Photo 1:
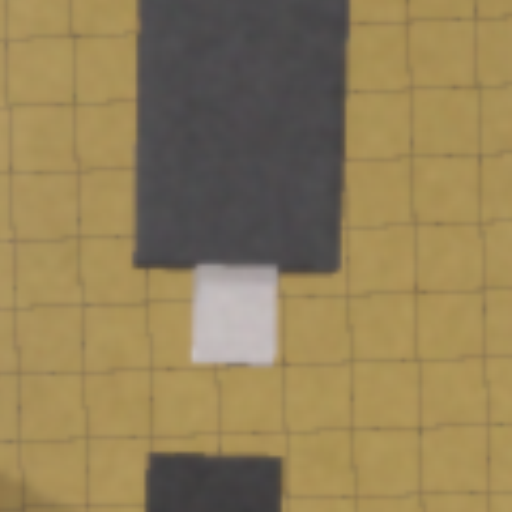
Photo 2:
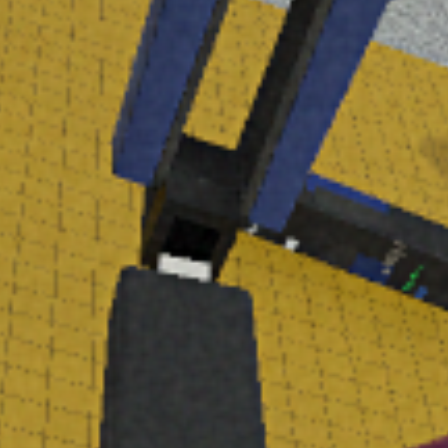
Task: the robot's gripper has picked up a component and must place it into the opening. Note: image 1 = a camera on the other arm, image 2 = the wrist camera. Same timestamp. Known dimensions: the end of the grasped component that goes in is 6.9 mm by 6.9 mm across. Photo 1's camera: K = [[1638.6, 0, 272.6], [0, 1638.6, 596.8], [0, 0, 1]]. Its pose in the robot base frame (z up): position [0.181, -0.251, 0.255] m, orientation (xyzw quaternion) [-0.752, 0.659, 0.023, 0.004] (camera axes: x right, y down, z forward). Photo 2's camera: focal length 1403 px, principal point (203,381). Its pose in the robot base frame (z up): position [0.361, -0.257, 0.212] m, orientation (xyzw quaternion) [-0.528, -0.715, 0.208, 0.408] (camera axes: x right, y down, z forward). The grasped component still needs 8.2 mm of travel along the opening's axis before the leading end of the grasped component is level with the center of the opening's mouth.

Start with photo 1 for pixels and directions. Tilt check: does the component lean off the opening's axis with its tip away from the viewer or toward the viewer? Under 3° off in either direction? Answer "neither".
neither

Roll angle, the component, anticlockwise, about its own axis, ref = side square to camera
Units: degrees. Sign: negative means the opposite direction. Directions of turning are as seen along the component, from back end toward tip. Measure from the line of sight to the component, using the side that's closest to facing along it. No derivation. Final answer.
4

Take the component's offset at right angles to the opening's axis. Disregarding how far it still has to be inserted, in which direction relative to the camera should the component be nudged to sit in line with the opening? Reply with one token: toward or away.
toward

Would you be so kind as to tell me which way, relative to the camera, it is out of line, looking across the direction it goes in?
Away from the camera
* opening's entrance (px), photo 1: (217,454)
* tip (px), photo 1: (232,363)
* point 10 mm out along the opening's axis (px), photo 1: (221,341)
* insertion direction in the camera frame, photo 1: [-0.03, 0.99, 0.10]
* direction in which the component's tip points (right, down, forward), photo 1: [-0.03, 0.99, 0.13]
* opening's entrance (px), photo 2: (190,244)
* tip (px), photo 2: (179,279)
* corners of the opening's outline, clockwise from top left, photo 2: (175,215), (222,231), (204,272), (158,257)
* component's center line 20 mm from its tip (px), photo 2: (180,354)
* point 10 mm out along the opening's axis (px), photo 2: (190,279)
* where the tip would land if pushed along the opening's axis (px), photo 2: (180,250)
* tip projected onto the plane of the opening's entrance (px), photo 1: (229,454)
